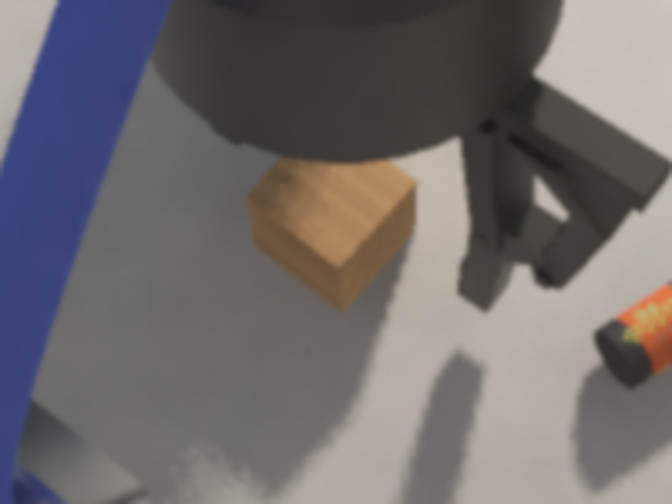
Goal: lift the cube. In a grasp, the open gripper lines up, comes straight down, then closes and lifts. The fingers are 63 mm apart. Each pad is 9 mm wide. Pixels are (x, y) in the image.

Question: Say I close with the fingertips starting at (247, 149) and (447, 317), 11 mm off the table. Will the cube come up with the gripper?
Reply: Yes
